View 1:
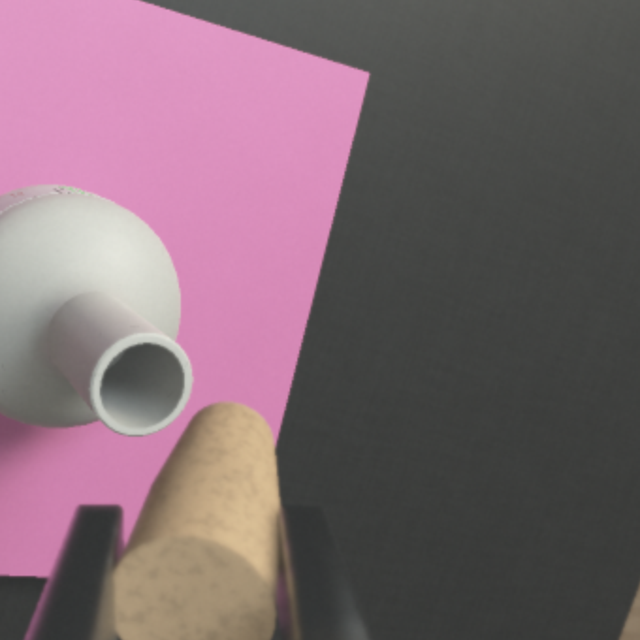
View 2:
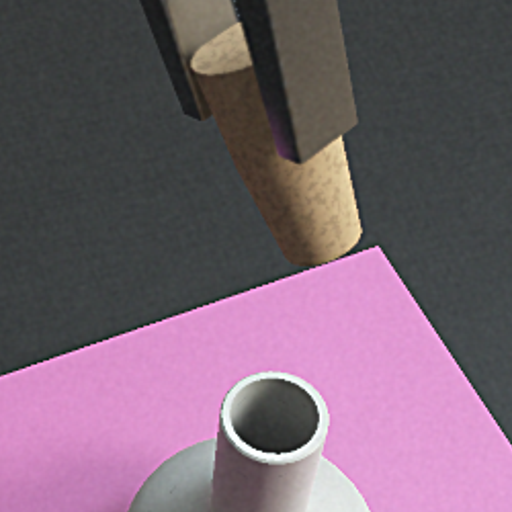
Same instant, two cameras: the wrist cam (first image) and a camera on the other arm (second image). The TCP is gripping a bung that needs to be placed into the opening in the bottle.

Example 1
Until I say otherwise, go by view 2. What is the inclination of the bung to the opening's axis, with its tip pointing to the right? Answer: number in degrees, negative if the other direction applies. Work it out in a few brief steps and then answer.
Tip at (322,242)
10 mm back along its center line: (298,177)
If it were straight, that would be at (332,189)
The difference has a component of 36.4 px to the left
At about 8.09 px/mm, that's 36.4 / 8.09 = 4.5 mm
Its rear end leans asin(4.5 / 10) = 27° that way, so its tip points to the right
Final answer: 27
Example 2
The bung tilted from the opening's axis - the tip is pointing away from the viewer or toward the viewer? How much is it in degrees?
16° toward
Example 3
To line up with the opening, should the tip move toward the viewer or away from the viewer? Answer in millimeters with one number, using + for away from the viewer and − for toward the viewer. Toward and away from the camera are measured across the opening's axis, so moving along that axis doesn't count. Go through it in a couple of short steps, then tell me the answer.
View 2: tip at (322,242), opening at (274,415)
View 1: tip at (229,442), opening at (143,386)
Let g be the gap along the axis, d the offset away from view 2's camera, and s the offset to the right in view 2
s ≈ 2.0 mm
In view 2 it looks 23.3 mm out along the axis: 0.53 g + 0.85 d - 0.01 s = 23.3
In view 1 it looks 11.6 mm out along the axis: 0.44 g - 0.9 d + 0.03 s = 11.6
Solving: g = 36.2 mm, d = 4.9 mm
Final answer: -4.9
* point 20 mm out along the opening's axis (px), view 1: (190,432)
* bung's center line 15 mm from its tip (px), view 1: (212,516)
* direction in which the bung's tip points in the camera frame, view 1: [0.15, -0.28, 0.95]
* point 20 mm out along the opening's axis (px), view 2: (288,340)
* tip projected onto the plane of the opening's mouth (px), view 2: (292,391)
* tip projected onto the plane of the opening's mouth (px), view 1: (132,355)
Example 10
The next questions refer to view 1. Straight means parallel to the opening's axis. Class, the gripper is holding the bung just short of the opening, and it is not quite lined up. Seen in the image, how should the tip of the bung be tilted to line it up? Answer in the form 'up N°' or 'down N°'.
down 6°
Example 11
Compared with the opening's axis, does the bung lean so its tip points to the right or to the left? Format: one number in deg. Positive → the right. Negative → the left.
30
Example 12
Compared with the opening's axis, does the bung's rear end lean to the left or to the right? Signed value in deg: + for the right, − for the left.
-30
